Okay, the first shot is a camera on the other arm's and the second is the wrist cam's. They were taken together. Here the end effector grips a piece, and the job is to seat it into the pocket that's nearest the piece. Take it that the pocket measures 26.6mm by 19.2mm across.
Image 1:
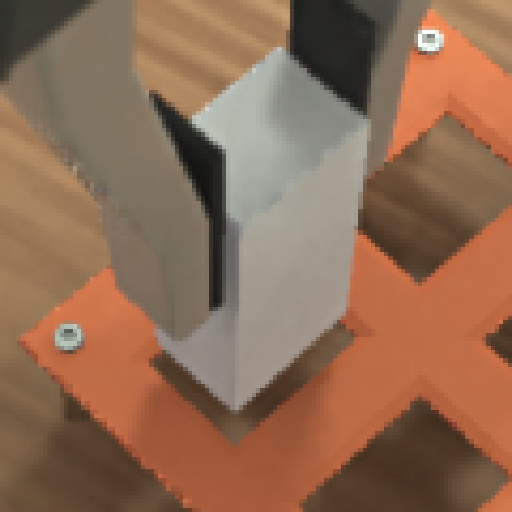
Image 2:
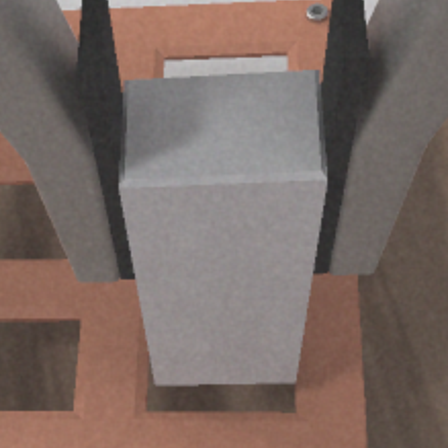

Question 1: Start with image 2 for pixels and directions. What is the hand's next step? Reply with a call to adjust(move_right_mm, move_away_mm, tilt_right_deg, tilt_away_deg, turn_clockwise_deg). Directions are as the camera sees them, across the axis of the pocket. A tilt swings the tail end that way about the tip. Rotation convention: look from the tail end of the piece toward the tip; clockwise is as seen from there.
adjust(-0.6, 0.0, 0, 0, 1)

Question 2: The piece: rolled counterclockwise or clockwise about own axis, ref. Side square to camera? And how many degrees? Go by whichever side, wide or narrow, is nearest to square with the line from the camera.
0°
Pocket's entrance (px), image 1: (253, 346)
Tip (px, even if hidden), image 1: (252, 329)
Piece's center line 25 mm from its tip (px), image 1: (255, 246)
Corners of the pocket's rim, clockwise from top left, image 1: (147, 359), (272, 254), (360, 334), (234, 443)
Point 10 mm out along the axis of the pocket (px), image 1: (255, 316)
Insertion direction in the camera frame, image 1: [-0.03, 0.42, 0.91]
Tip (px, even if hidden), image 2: (224, 343)
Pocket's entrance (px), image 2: (221, 361)
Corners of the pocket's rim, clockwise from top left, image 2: (150, 315), (294, 314), (296, 410), (145, 409)
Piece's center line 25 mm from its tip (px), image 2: (223, 262)
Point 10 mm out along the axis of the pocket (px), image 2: (220, 333)
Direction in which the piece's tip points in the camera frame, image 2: [0.10, 0.40, 0.91]
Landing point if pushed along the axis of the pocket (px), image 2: (224, 360)
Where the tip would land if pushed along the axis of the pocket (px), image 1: (251, 349)
